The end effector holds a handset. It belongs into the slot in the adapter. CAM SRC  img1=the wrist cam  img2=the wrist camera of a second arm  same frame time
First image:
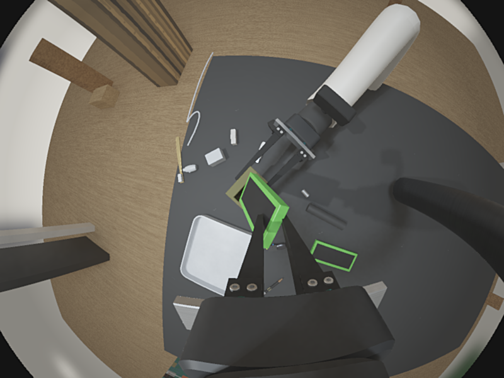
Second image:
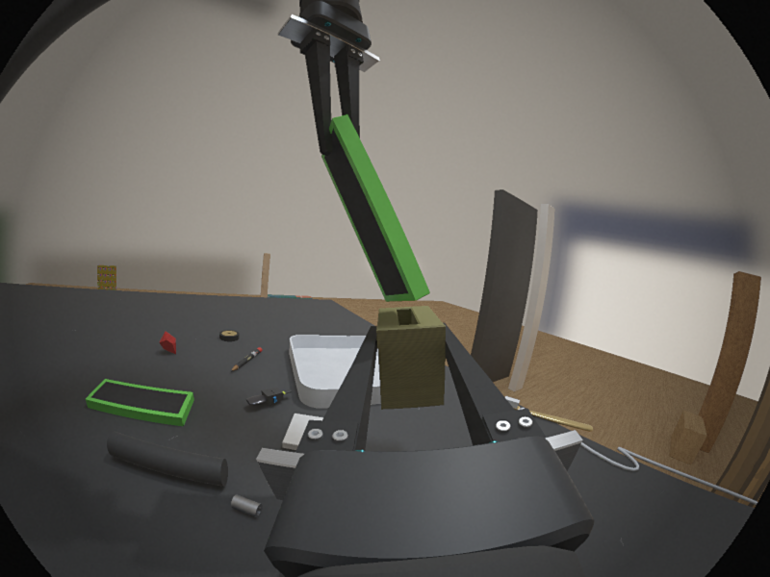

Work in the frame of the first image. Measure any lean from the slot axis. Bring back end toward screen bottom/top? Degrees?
Toward screen top, 15°

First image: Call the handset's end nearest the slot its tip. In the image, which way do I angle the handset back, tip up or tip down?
Tip down

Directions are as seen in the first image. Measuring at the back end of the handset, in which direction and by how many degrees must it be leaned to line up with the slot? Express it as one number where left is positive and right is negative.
+14°

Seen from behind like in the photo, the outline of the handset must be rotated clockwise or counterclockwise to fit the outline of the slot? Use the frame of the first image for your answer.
clockwise

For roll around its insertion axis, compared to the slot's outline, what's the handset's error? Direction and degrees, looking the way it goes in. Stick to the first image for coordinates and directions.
Counterclockwise 22°

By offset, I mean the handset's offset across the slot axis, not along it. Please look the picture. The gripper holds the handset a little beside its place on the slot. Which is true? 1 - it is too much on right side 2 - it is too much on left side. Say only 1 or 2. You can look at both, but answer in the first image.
1

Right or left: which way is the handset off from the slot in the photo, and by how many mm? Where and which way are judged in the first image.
Right, 2.9 mm

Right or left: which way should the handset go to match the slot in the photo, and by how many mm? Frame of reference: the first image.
Left, 2.9 mm

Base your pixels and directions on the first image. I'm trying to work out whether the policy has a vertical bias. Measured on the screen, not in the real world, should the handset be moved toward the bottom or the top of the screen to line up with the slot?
Bottom

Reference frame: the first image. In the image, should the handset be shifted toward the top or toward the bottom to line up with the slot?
Toward the bottom

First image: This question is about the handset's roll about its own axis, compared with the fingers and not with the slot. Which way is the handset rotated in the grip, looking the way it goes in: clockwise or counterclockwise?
clockwise
